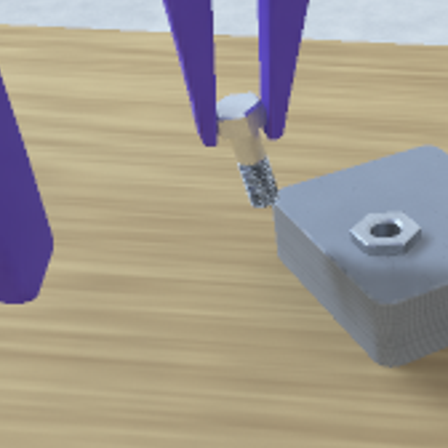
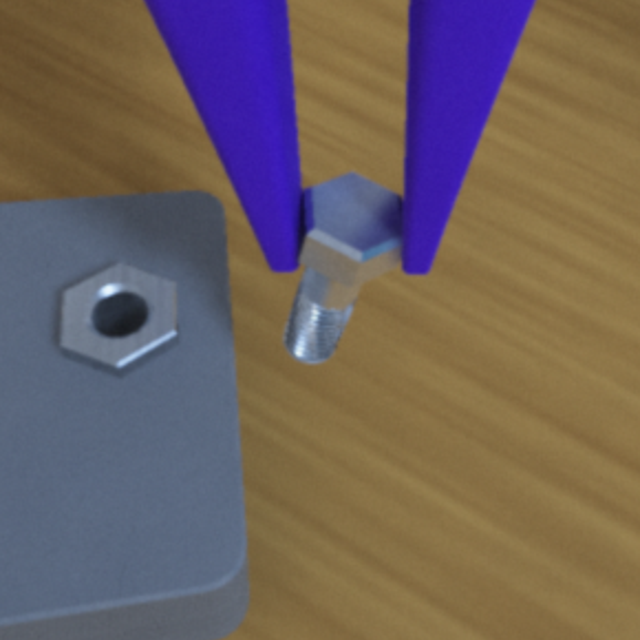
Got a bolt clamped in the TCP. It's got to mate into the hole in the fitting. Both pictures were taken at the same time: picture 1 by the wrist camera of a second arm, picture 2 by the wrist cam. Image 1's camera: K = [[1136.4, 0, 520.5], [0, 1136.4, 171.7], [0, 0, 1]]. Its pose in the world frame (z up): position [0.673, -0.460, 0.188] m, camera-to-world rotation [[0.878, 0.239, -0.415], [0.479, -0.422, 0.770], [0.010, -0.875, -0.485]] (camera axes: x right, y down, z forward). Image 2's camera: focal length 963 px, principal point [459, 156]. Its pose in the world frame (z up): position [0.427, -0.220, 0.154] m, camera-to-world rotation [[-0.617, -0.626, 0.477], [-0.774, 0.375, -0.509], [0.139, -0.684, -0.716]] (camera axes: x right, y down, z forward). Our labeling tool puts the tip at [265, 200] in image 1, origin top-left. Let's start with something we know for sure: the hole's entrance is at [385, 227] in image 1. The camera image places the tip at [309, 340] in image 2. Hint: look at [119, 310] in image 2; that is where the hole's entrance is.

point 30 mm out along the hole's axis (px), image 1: [379, 129]
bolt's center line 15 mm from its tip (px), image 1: [250, 153]
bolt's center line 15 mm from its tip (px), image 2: [332, 280]
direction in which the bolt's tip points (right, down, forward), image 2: [-0.30, 0.66, 0.69]
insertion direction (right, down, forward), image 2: [-0.14, 0.68, 0.72]
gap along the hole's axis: 10 mm
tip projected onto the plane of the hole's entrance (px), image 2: [308, 377]
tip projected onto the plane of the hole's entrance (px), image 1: [269, 232]

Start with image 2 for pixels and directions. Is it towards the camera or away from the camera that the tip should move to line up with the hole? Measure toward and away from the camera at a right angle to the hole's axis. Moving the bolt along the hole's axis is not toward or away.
away

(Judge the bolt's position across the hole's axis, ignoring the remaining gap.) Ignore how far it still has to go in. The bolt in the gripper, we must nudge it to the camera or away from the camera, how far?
Away from the camera, 16 mm.
